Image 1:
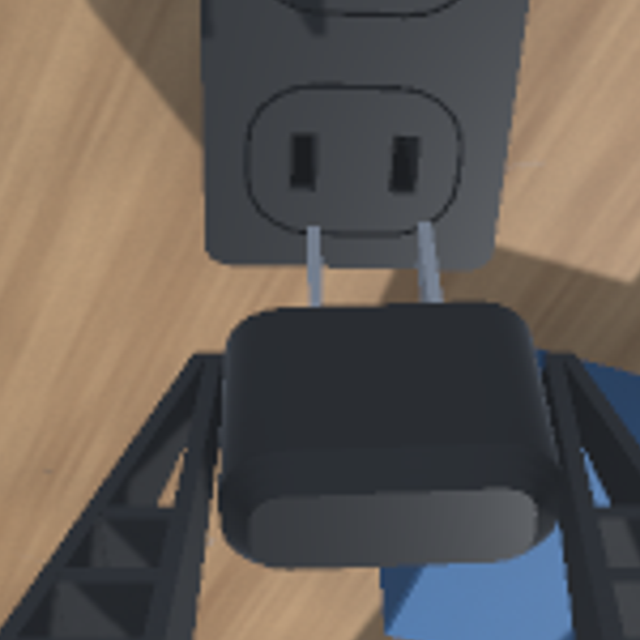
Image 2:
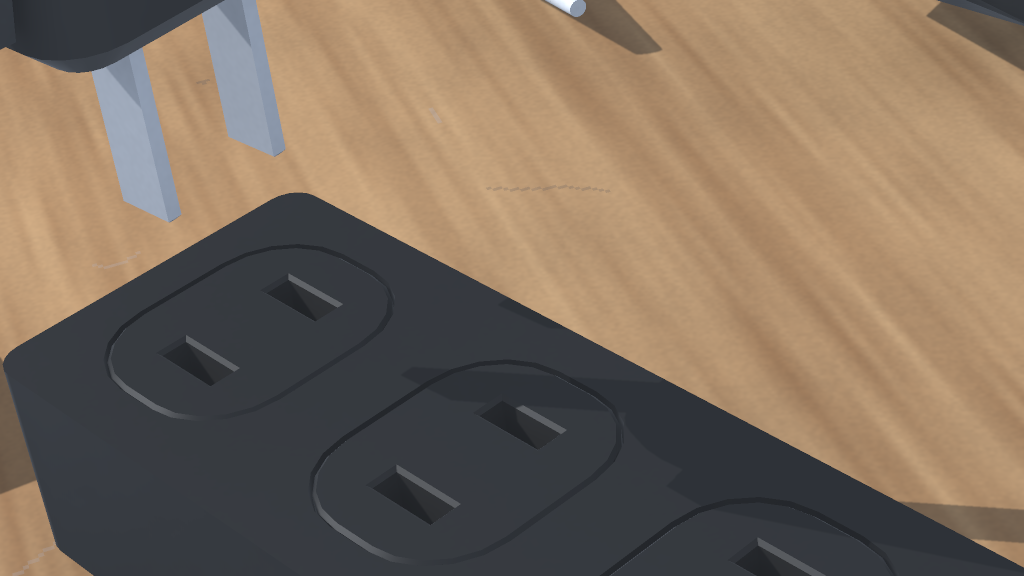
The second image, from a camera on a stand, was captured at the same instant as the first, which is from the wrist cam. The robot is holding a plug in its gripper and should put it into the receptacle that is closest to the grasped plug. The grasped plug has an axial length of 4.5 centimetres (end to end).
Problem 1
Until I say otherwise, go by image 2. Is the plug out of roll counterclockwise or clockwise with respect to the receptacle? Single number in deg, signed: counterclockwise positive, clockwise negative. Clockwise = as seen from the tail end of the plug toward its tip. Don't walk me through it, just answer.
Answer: 4

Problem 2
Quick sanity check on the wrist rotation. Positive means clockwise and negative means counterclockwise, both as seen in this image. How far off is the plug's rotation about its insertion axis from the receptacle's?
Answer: -4°

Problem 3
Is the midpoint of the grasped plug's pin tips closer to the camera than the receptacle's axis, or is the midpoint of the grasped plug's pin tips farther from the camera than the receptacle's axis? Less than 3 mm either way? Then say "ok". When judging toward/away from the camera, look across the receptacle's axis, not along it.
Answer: ok

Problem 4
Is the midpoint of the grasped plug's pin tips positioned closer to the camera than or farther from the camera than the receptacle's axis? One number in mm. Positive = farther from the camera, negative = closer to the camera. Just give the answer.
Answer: -0.5

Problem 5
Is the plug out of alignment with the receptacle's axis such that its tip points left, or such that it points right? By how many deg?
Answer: 0°

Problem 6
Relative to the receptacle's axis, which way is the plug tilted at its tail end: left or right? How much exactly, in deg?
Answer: 0°

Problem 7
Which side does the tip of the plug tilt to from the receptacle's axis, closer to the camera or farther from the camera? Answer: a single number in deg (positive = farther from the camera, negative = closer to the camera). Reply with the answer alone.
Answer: 0

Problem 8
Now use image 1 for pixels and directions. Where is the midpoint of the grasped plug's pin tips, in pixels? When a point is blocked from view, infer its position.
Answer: (368, 245)

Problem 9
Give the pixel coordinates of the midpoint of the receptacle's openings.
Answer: (353, 163)

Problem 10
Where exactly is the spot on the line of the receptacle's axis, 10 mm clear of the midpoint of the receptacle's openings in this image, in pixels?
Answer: (357, 207)

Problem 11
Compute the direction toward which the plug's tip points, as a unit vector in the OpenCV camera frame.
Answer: [-0.06, -0.65, 0.76]

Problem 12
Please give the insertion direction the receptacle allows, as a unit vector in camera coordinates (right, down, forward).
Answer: [-0.06, -0.65, 0.76]

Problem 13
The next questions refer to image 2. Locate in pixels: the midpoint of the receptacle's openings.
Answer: (250, 328)

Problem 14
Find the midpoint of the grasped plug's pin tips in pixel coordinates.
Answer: (206, 178)

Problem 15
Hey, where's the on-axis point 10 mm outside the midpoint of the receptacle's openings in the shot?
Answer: (230, 242)

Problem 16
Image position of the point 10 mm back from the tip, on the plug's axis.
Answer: (184, 83)

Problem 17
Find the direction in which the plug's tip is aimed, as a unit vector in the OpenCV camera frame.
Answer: [0.12, 0.81, 0.58]

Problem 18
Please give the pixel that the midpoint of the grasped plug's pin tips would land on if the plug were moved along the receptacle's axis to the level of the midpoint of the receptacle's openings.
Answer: (241, 333)

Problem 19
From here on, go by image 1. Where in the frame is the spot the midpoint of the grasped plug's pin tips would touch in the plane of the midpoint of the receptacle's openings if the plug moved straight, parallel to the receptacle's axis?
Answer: (362, 164)
